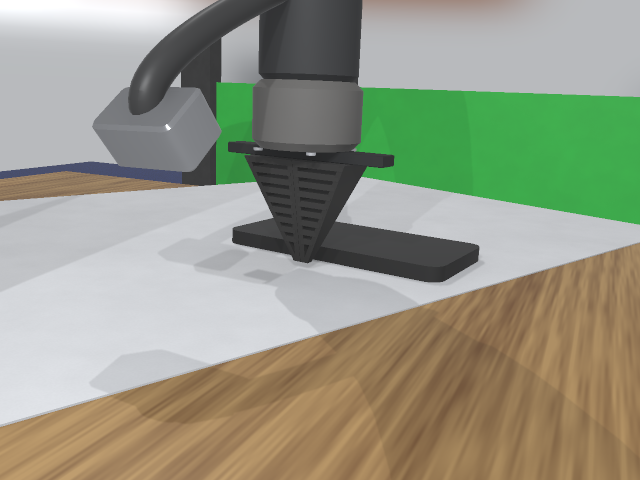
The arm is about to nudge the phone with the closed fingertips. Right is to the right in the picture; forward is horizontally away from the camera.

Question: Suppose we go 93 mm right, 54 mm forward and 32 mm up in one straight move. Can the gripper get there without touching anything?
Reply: Yes
